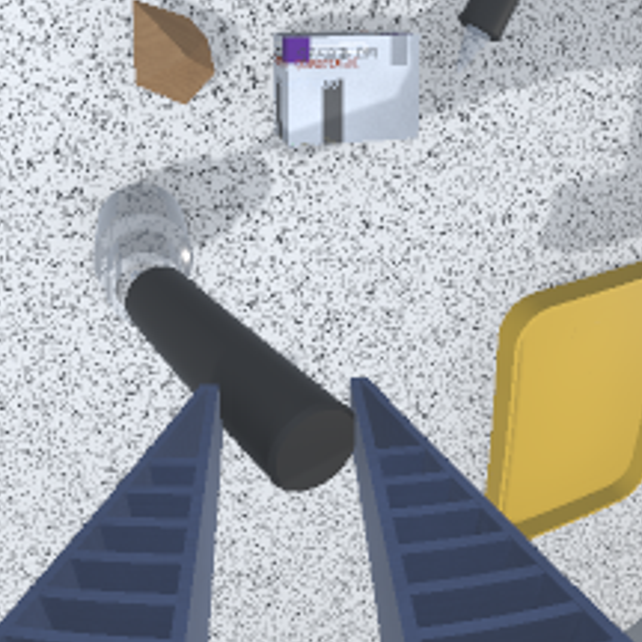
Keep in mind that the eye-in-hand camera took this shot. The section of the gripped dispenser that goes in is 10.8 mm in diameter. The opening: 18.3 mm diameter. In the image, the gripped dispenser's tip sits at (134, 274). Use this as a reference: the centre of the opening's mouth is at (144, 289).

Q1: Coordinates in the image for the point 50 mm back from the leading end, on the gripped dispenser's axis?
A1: (206, 346)

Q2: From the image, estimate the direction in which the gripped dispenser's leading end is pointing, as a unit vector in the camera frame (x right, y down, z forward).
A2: [-0.48, -0.19, 0.86]

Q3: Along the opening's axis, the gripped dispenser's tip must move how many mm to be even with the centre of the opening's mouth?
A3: 11 mm

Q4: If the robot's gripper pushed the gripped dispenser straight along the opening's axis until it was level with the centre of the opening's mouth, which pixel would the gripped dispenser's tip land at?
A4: (134, 259)

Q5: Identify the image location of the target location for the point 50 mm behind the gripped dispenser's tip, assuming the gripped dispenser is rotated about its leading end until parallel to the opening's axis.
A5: (137, 364)

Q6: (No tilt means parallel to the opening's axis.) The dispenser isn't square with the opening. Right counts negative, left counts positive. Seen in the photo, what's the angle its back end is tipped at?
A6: -18.3°

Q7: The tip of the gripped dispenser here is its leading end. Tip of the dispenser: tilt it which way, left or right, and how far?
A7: 18.3° to the right

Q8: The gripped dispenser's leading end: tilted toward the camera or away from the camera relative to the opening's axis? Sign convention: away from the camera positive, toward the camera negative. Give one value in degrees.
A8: 2.6

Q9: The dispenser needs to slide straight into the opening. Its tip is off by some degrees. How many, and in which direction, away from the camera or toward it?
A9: 2.6 degrees, away from the camera.

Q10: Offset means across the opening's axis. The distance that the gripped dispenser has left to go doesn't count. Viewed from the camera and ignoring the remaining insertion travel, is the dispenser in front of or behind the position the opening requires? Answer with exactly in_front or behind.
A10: in_front

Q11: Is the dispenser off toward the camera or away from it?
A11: toward
